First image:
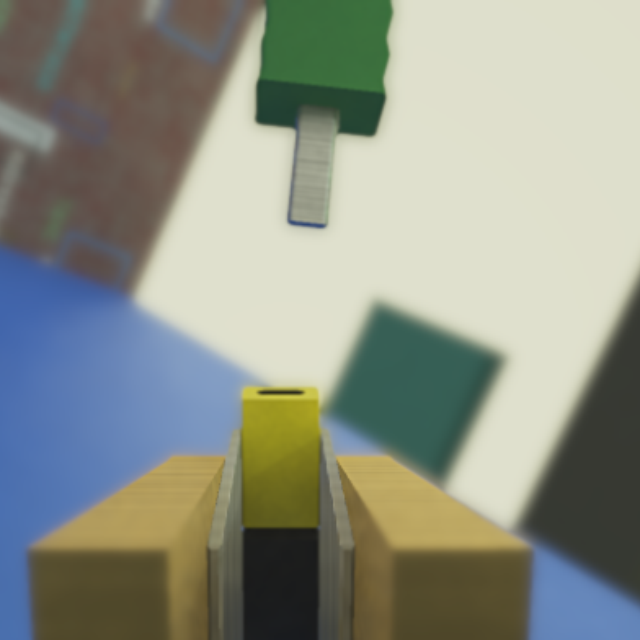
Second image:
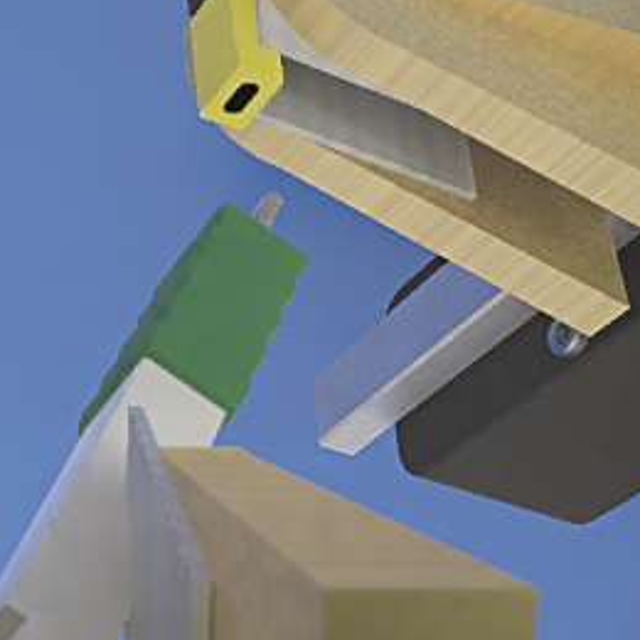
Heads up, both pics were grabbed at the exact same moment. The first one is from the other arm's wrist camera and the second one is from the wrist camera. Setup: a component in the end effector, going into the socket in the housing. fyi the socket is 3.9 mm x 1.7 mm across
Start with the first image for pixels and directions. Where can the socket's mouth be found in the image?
[280, 392]
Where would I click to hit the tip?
[307, 225]
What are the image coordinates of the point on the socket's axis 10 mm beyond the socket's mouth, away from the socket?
[280, 276]
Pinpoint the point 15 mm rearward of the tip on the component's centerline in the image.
[322, 64]
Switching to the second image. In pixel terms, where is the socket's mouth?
[241, 98]
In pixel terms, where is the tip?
[266, 208]
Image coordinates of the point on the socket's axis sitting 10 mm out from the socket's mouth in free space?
[252, 186]
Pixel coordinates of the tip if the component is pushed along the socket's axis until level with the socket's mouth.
[249, 80]
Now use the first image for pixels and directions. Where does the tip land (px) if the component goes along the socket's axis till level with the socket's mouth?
[305, 390]
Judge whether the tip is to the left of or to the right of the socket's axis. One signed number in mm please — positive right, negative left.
2
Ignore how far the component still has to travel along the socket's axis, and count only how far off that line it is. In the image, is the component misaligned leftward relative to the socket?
No
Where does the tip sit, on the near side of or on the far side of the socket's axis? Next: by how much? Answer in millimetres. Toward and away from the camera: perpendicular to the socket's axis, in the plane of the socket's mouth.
1 mm to the far side
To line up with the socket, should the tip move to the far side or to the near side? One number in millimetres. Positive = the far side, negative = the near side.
-1
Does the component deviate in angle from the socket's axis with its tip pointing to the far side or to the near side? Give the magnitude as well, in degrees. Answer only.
28.6° to the near side
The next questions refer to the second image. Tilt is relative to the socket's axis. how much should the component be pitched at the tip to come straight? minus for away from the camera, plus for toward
+22.7°
